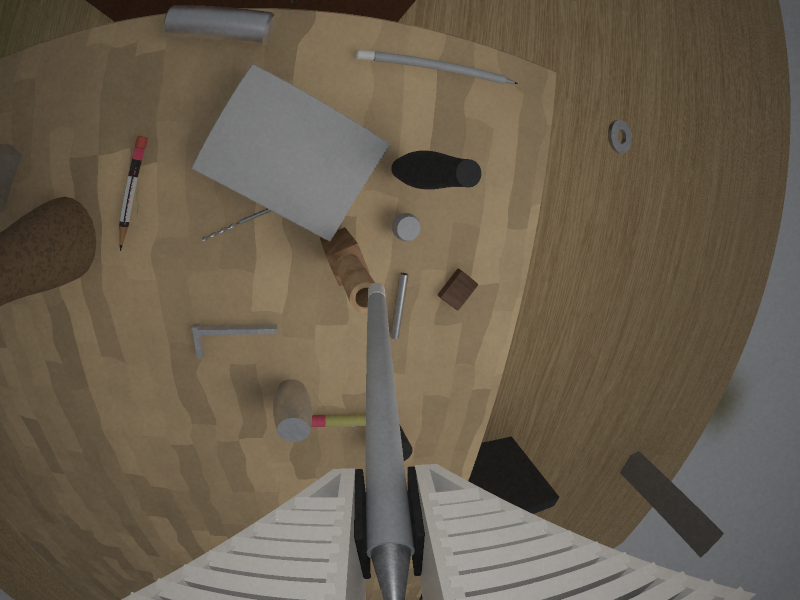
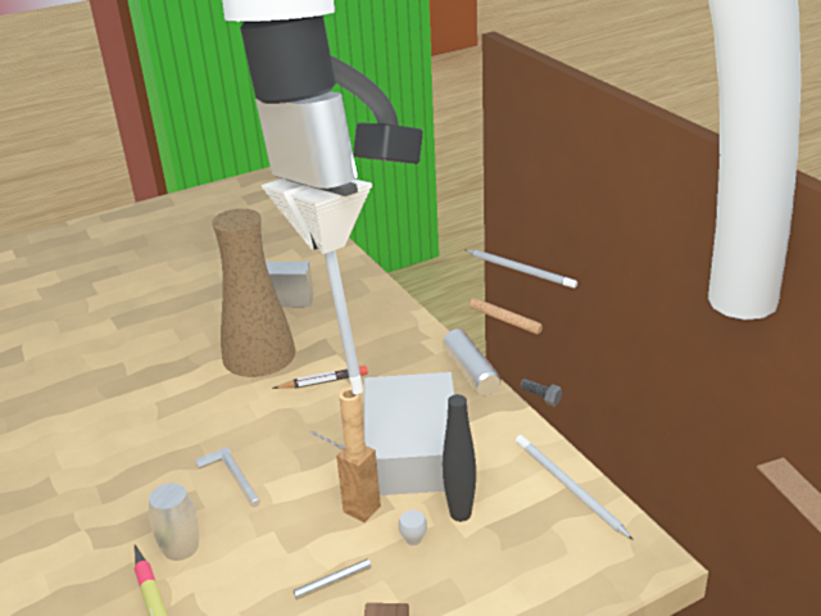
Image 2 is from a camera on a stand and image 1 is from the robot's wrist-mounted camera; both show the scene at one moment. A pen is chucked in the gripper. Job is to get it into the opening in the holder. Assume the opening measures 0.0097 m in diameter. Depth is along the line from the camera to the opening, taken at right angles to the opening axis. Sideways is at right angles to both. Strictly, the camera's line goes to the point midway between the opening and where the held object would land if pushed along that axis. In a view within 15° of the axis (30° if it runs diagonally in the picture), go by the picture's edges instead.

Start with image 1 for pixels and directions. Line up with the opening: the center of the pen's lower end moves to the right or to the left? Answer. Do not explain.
left
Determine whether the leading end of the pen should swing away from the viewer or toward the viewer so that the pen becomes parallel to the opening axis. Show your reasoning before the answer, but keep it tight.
Leading end at (376, 289)
50 mm back along its center line: (378, 342)
If it were straight, that would be at (410, 341)
The difference has a component of 14.0 px toward the viewer
At about 2.61 px/mm, that's 14.0 / 2.61 = 5.4 mm
Its tail end leans asin(5.4 / 50) = 6° that way, so its leading end points away from the viewer
Answer: toward
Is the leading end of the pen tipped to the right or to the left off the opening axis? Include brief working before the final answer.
Leading end at (376, 289)
50 mm back along its center line: (378, 342)
If it were straight, that would be at (410, 341)
The difference has a component of 27.6 px to the left
At about 3.1 px/mm, that's 27.6 / 3.1 = 8.9 mm
Its tail end leans asin(8.9 / 50) = 10° that way, so its leading end points to the right
Answer: right
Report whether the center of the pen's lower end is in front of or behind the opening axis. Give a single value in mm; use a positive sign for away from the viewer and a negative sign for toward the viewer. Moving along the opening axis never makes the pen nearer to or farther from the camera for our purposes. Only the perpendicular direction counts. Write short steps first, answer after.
Image 1: leading end at (376, 289), opening at (365, 298)
Image 2: leading end at (358, 392), opening at (349, 393)
Let g be the gap along the axis, d the offset away from image 1's camera, and s the offset to the right in image 1
s ≈ 6.1 mm
In image 1 it looks -1.0 mm out along the axis: 0.41 g + 0.91 d - 0.04 s = -1.0
In image 2 it looks 0.2 mm out along the axis: 0.79 g - 0.5 d - 0.35 s = 0.2
Solving: g = 1.9 mm, d = -1.7 mm
Answer: -1.7
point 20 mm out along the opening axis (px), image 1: (375, 315)
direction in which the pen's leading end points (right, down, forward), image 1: [-0.08, -0.36, 0.93]
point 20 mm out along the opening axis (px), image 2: (347, 370)
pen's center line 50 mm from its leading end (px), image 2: (344, 327)
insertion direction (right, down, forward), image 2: [0.05, 0.83, 0.55]
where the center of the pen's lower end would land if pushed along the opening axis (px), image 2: (358, 394)
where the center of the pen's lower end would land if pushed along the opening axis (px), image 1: (375, 288)
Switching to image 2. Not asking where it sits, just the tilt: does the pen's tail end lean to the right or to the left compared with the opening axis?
left
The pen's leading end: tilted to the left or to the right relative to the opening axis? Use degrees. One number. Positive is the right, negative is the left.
+5
